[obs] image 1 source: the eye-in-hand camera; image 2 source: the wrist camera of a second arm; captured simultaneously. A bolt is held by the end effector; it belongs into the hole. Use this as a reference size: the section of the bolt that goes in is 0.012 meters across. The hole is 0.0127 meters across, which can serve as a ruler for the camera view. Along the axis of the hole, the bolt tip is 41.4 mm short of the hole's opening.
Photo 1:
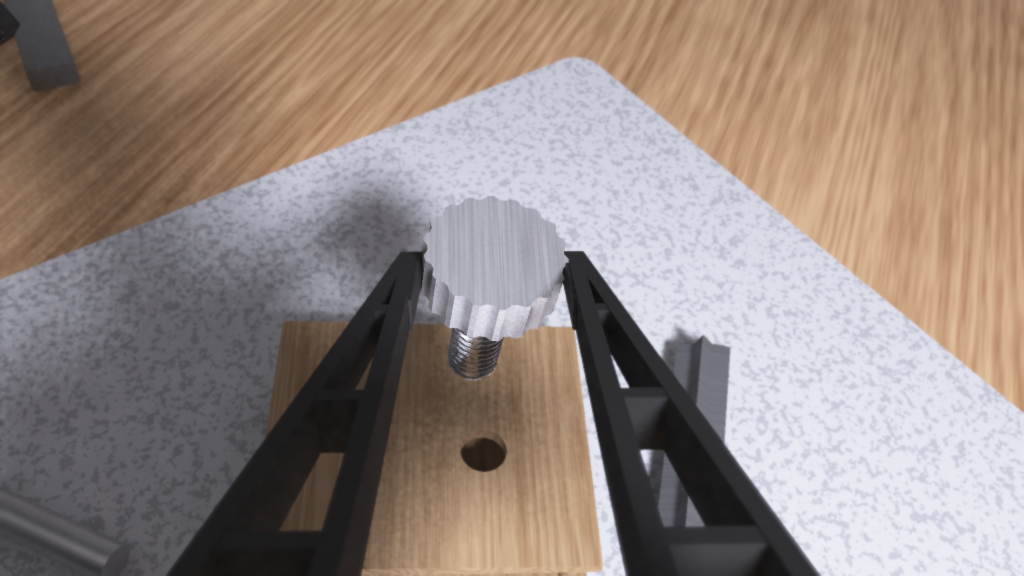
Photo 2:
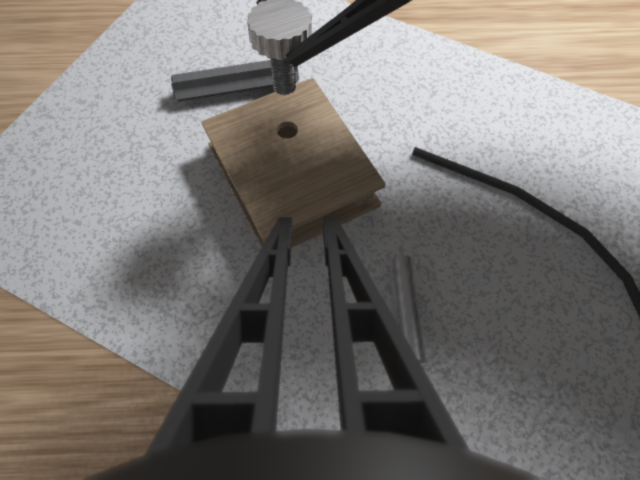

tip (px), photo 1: (472, 359)
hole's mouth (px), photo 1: (483, 450)
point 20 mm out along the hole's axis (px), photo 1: (489, 413)
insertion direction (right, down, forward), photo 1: [-0.10, 0.62, 0.77]
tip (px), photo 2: (284, 87)
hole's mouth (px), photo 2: (287, 129)
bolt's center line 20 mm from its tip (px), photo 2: (282, 55)
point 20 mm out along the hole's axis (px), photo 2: (285, 106)
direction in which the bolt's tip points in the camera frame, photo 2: [0.00, 0.50, 0.87]
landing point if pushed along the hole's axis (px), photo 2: (288, 138)
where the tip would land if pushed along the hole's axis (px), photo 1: (462, 444)
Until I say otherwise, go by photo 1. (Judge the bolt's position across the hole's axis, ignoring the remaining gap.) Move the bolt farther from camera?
No
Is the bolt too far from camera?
Yes
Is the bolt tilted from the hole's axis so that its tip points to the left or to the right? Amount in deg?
3° left
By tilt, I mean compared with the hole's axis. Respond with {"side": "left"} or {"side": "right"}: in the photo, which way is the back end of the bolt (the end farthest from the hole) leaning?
{"side": "right"}
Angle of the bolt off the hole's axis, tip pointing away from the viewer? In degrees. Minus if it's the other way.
1
